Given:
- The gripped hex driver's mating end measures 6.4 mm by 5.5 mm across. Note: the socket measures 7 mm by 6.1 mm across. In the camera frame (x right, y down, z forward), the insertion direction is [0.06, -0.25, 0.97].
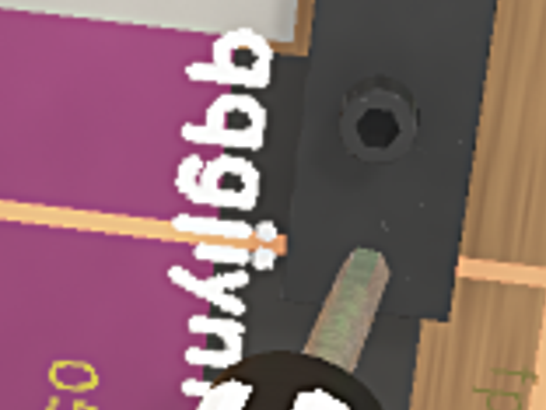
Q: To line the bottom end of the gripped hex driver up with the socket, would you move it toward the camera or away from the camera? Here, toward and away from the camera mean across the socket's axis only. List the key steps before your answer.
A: Tip at (367, 266), socket at (377, 128)
Gap along the axis ≈ 29.8 mm
Pushed straight in, it lands at (373, 187)
Its miss has a component of 59.0 px away from the camera
Scale that way ≈ 6.25 px/mm
Offset = 59.0 / 6.25 = 9.4 mm
Final answer: toward

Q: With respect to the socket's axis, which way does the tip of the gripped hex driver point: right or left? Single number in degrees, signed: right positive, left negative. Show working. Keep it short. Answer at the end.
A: Tip at (367, 266)
30 mm back along its center line: (314, 395)
If it were straight, that would be at (359, 373)
The difference has a component of 44.1 px left
At about 8.74 px/mm, that's 44.1 / 8.74 = 5.0 mm
Its tail end leans asin(5.0 / 30) = 10° that way, so its tip points right
Final answer: 10

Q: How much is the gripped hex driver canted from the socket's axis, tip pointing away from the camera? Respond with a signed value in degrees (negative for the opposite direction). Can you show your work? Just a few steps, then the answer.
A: If it were straight, the gripped hex driver would be seen about 24° from end-on
It's seen about 32° from end-on
Its tail end leans 32 - 24 = 8° away from the camera, so its tip points toward the camera
Final answer: -8

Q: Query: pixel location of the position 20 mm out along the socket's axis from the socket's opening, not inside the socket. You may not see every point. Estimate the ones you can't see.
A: (374, 174)

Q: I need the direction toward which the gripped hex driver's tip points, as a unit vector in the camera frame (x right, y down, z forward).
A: [0.23, -0.35, 0.91]
